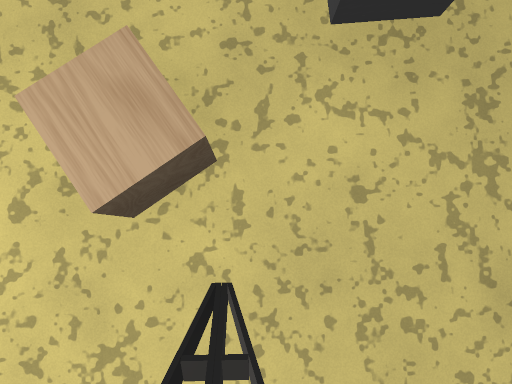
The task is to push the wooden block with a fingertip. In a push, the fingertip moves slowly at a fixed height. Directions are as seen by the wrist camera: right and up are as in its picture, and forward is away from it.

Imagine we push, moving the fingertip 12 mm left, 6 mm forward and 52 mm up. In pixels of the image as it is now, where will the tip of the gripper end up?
(191, 148)

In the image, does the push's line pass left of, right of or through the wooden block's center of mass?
Right of it

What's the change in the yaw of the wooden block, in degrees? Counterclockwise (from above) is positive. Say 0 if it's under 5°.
14
